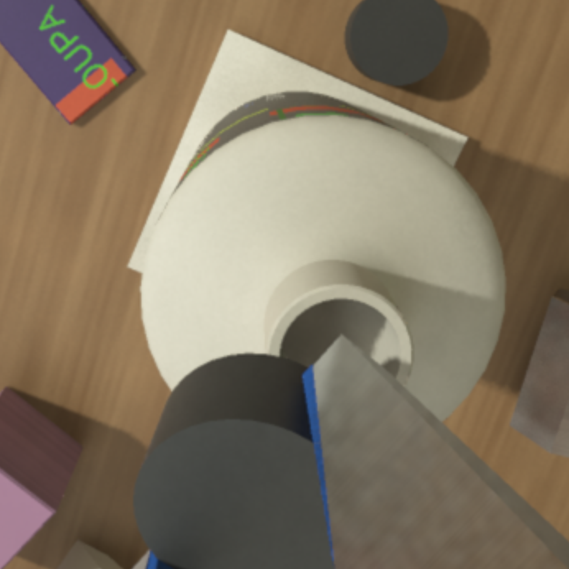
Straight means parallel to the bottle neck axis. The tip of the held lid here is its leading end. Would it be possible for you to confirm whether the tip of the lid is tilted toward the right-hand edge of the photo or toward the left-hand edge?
It is tilted toward the right-hand edge.

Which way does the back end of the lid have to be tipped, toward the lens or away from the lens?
Toward the lens

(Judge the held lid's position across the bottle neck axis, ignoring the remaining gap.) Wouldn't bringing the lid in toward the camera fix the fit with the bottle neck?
Yes

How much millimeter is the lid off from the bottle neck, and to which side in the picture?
11.8 mm to the left

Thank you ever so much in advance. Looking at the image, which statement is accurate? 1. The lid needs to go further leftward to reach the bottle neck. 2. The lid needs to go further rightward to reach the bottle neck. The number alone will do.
2

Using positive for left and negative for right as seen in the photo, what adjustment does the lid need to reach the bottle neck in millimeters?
-11.8 mm
